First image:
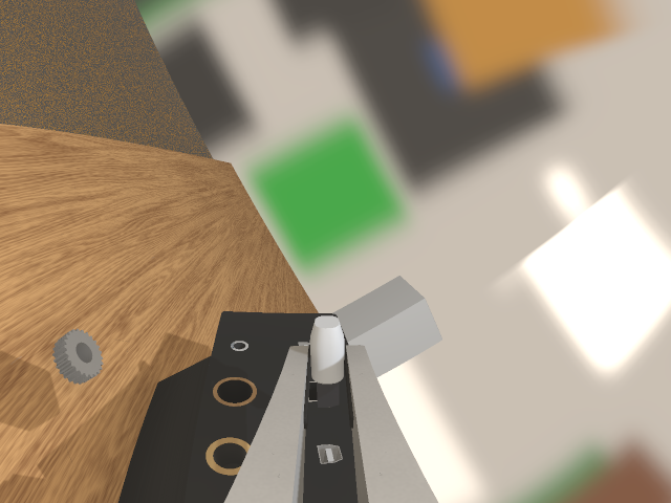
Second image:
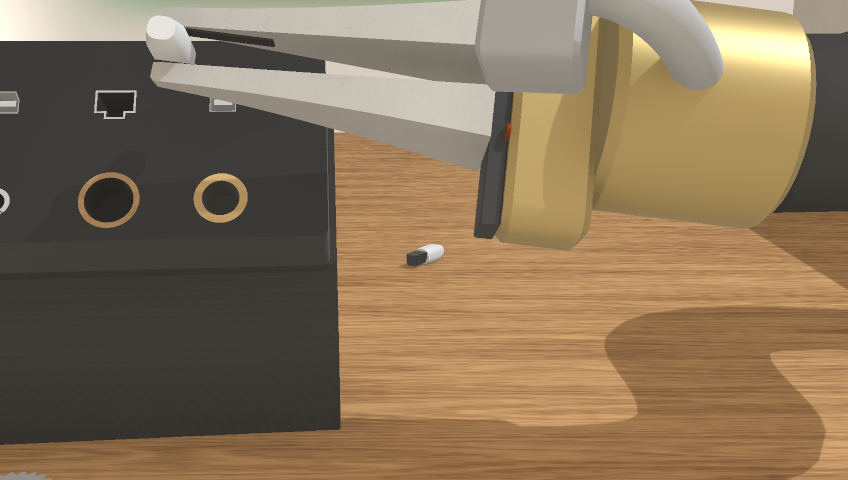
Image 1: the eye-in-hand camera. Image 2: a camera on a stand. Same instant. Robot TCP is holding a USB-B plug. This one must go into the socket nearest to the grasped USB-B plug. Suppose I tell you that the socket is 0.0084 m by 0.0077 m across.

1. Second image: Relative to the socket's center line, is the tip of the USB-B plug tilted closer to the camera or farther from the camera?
farther
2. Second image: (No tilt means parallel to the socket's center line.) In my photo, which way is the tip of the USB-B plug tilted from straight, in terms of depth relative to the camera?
Away from the camera
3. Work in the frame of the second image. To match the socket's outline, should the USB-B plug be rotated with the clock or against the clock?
against
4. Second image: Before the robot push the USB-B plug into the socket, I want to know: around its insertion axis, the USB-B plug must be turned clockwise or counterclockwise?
Counterclockwise
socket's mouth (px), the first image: [329, 453]
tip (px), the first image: [328, 400]
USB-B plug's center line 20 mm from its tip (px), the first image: [327, 354]
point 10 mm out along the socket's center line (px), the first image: [332, 437]
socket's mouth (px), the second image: [223, 100]
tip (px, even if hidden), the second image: [185, 74]
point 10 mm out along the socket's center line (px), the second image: [219, 86]
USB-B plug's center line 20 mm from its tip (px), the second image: [170, 46]
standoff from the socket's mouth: 19.7 mm
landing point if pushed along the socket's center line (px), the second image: [195, 103]
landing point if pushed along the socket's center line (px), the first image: [323, 435]
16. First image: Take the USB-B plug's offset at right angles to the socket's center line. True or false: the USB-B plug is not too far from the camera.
False
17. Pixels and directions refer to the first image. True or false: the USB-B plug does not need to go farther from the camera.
True
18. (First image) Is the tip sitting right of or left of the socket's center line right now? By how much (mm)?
3.3 mm left
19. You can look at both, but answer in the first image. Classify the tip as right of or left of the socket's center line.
left
